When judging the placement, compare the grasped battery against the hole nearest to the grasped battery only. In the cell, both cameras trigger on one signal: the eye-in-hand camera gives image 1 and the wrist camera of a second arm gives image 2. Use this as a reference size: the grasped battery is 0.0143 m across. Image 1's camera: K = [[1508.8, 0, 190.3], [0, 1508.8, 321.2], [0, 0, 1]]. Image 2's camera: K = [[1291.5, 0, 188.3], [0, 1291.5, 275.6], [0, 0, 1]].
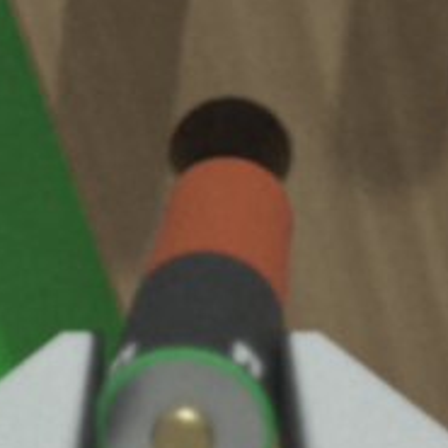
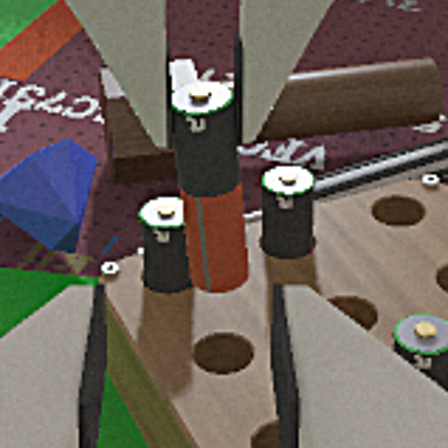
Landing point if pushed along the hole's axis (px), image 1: (229, 152)
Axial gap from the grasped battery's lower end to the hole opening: 23.9 mm
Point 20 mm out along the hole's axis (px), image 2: (221, 291)
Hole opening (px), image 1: (229, 159)
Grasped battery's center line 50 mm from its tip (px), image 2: (200, 96)
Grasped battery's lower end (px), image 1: (227, 219)
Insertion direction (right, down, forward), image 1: [0.03, -0.41, 0.91]
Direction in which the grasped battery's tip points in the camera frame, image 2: [0.10, 0.79, 0.61]
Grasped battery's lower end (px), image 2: (220, 276)

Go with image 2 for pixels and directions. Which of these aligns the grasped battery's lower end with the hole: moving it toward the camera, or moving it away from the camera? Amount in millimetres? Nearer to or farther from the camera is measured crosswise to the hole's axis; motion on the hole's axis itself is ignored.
Toward, 0.8 mm
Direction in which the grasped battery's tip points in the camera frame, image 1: [0.09, -0.40, 0.91]

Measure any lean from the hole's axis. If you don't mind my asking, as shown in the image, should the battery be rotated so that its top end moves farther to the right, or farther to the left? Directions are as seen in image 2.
Its top end should move 3.7° farther to the right.
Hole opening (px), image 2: (223, 352)
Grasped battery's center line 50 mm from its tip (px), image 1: (183, 434)
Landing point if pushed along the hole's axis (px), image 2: (222, 350)

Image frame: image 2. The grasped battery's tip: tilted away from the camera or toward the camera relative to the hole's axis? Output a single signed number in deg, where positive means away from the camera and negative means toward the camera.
-0.1

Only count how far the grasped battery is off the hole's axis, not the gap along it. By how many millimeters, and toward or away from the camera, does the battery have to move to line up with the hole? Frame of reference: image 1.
0.8 mm away from the camera.
